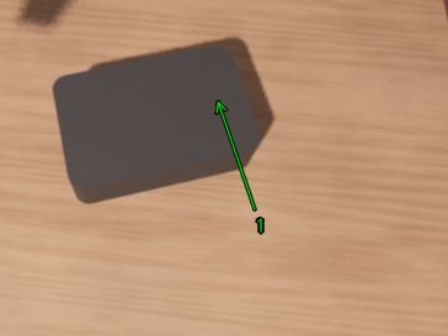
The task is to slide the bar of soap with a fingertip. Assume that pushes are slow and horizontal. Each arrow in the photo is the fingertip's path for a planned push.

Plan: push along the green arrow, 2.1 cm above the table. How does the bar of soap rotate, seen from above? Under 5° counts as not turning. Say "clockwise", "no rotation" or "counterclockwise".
counterclockwise
